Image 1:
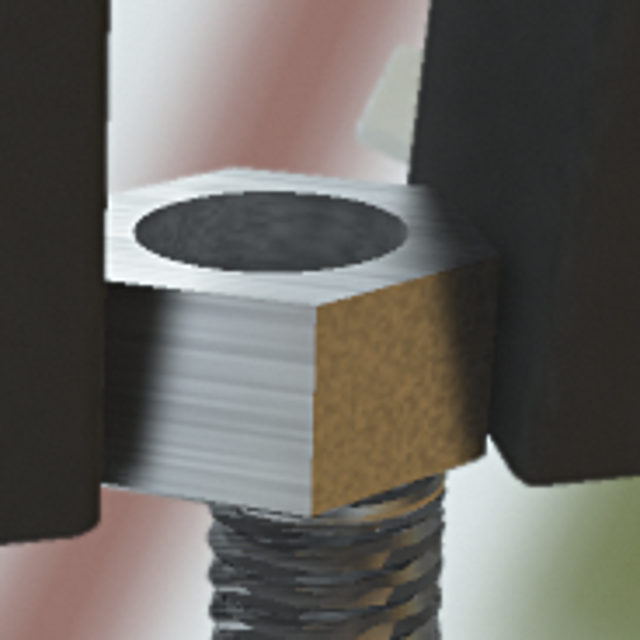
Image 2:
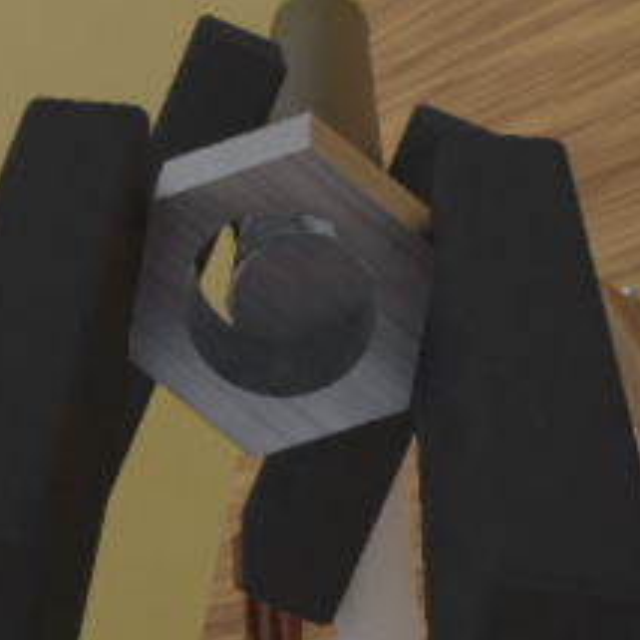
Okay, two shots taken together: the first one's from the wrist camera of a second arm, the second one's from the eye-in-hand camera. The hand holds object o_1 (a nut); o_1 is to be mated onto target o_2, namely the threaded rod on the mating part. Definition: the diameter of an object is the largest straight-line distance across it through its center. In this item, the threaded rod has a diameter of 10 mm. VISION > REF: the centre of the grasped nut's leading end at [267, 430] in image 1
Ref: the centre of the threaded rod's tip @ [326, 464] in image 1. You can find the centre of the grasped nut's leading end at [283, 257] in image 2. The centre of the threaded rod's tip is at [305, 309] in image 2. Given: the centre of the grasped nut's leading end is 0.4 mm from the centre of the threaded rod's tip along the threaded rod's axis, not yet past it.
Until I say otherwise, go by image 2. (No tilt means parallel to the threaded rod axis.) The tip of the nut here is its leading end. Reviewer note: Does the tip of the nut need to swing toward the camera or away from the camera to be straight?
The tip needs to swing 2° away from the camera.
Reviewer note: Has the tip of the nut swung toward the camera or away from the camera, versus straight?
The tip has swung 2° toward the camera.
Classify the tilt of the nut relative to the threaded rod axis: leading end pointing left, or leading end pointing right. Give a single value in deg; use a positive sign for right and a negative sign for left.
0
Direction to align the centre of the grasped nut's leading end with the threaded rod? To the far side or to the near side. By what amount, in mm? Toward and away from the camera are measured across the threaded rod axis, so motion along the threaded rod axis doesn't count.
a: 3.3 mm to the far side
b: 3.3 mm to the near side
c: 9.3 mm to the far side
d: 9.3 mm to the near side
a
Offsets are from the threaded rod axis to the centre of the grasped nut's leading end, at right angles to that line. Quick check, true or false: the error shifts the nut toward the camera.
True
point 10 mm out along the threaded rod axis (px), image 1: [329, 219]
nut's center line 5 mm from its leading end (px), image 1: [269, 315]
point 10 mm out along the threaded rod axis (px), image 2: [302, 367]
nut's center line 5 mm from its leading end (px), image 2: [281, 284]
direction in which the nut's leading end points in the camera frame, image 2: [0.07, -0.19, 0.98]
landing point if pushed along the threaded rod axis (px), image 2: [284, 255]
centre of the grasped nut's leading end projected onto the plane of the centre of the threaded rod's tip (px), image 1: [267, 440]
